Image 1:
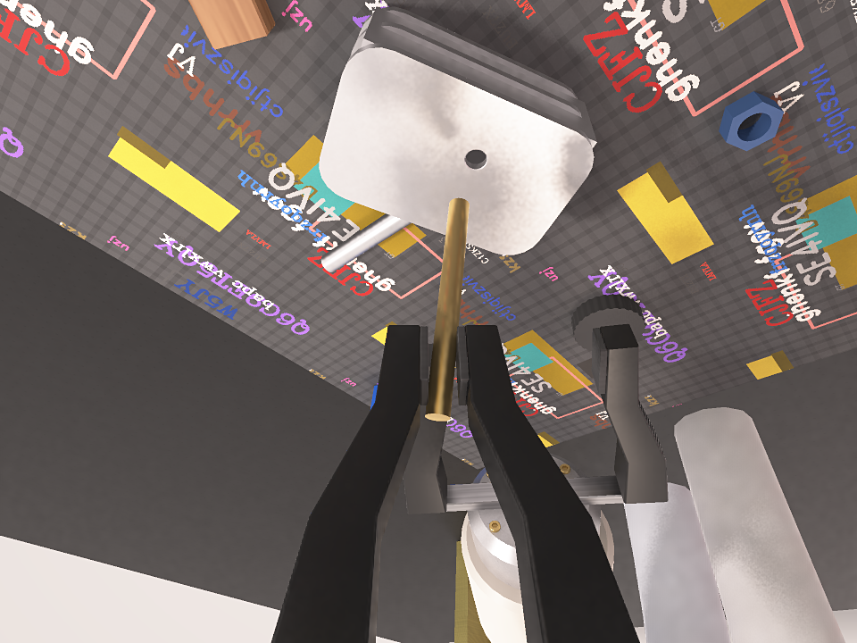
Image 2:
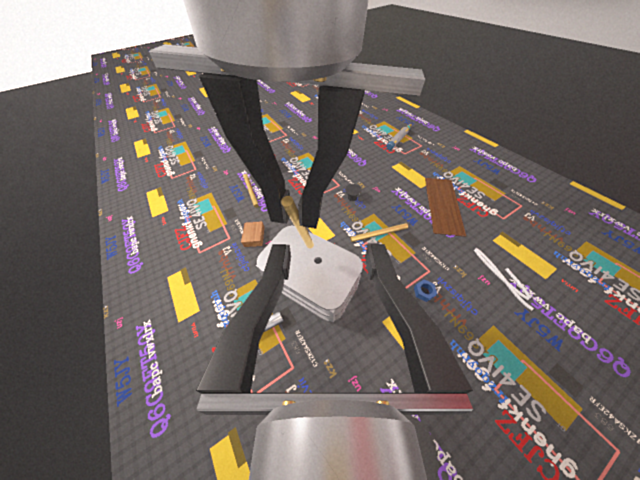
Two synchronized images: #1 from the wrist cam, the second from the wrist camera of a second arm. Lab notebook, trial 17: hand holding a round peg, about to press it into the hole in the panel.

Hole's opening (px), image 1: (475, 160)
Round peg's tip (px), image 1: (459, 204)
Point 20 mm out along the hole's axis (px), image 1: (475, 189)
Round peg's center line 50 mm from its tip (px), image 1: (446, 329)
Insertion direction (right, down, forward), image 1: [0.07, -0.74, 0.67]
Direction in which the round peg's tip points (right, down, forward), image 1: [0.11, -0.88, 0.46]
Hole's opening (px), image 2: (318, 260)
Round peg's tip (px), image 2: (310, 244)
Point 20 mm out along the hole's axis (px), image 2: (317, 249)
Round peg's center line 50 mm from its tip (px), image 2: (297, 221)
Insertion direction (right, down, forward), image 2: [0.05, 0.57, 0.82]
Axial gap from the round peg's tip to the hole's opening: 29 mm
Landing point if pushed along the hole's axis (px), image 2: (312, 260)
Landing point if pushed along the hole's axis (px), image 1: (460, 161)

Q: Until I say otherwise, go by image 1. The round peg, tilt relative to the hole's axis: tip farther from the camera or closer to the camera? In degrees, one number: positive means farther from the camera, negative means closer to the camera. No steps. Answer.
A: -14

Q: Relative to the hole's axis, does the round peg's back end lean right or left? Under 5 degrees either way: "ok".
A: ok

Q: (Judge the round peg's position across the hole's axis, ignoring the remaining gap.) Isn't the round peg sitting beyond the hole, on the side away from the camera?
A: Yes

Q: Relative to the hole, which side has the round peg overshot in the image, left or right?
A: Left

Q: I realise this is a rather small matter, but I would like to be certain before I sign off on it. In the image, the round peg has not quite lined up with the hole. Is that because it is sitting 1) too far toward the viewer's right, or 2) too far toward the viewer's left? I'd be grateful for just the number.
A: 2
